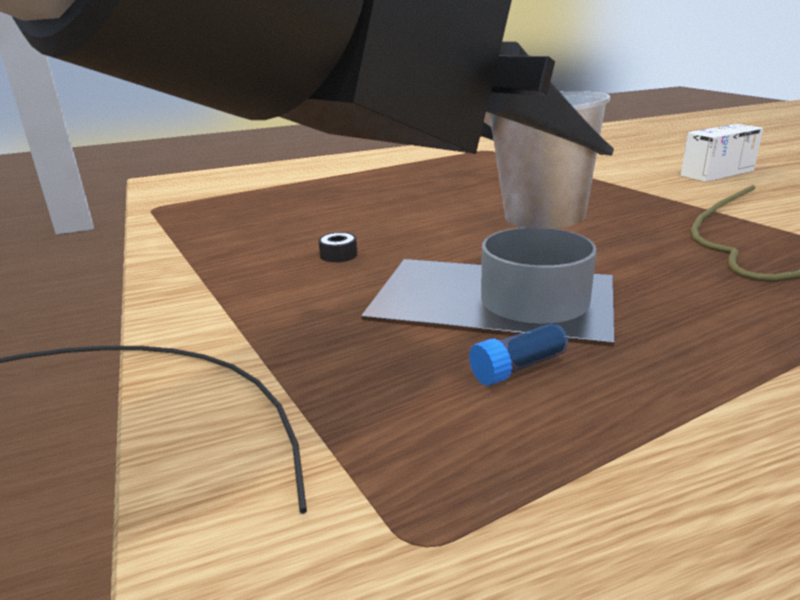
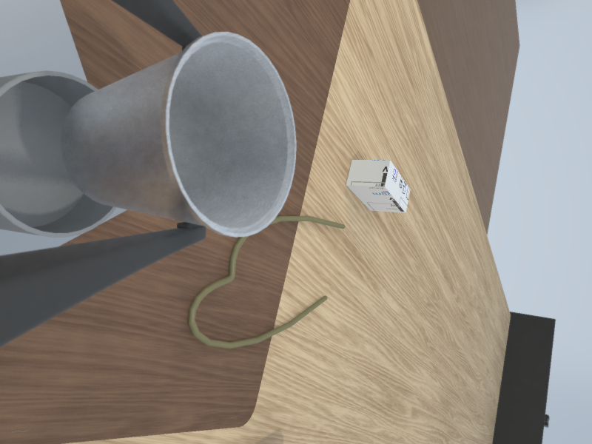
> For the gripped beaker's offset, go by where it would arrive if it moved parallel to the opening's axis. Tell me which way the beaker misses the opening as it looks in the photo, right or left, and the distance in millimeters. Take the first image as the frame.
Right, 2 millimeters
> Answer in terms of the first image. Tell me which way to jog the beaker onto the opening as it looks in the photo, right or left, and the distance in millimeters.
Left, 2 millimeters
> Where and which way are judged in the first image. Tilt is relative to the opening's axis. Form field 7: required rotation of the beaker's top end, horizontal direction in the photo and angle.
Right, 3°
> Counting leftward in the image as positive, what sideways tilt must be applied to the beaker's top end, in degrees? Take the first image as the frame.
-3°
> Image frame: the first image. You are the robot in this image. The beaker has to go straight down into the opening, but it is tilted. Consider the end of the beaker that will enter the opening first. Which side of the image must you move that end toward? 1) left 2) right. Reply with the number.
1
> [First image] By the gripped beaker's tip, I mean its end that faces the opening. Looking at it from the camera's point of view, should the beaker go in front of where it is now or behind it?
front
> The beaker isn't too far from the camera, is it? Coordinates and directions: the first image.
Yes, it is.
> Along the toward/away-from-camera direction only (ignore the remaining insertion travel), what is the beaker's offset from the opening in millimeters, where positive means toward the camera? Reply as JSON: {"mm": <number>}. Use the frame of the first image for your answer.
{"mm": -12}
